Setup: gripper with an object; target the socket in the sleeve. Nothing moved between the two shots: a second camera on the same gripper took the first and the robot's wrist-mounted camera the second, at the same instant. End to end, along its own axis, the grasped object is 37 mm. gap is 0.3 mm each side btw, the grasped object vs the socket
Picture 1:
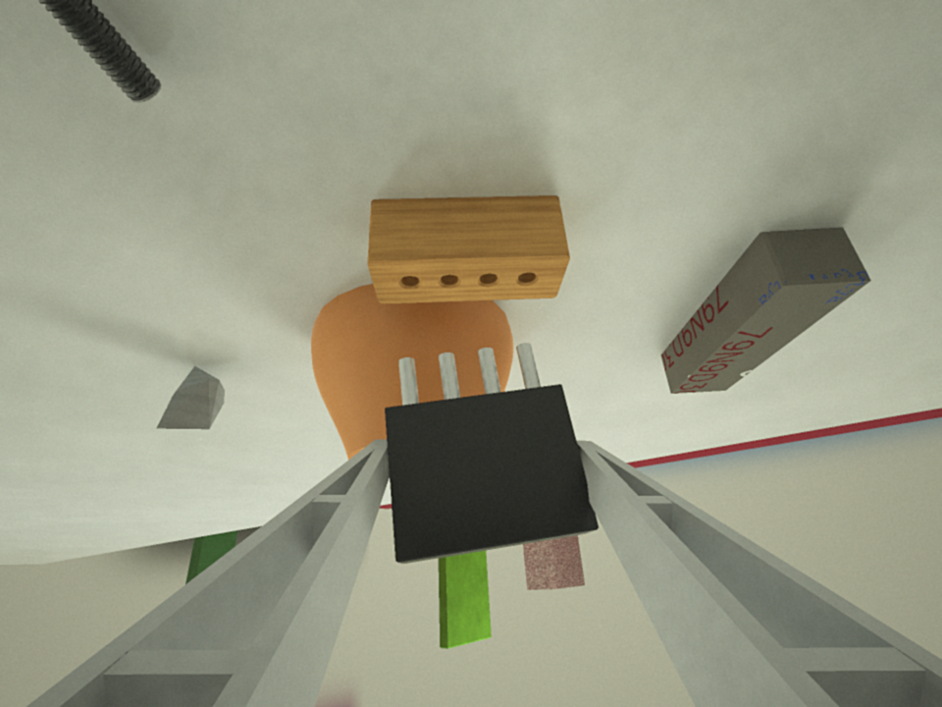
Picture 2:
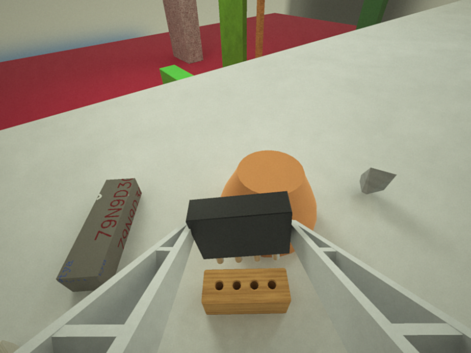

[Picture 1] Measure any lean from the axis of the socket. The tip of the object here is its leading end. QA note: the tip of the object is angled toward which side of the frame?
Left

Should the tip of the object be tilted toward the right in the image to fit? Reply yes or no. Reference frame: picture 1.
yes

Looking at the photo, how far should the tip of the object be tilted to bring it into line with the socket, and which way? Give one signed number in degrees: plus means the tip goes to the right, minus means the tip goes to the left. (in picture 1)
6°

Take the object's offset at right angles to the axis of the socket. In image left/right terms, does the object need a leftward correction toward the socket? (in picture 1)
No

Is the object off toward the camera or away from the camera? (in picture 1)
away from the camera

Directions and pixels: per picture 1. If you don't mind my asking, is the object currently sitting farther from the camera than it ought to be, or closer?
farther

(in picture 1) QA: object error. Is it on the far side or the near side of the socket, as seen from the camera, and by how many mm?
Far side, 6 mm
